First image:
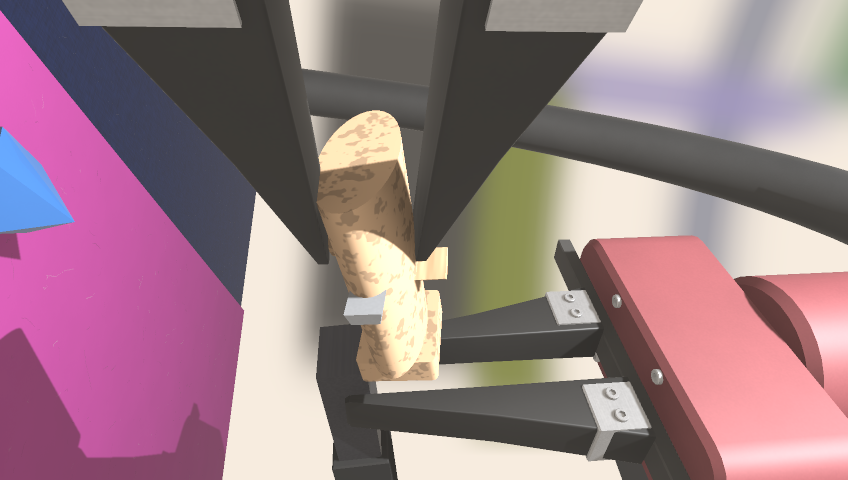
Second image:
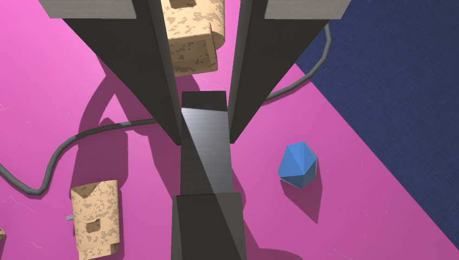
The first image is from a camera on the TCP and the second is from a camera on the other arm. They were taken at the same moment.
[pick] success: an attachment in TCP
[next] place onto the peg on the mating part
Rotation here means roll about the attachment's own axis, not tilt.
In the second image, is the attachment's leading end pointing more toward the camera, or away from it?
toward

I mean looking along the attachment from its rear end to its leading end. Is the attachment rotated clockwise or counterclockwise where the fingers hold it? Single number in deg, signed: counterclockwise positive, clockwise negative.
-10

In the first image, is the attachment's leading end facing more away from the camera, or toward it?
away
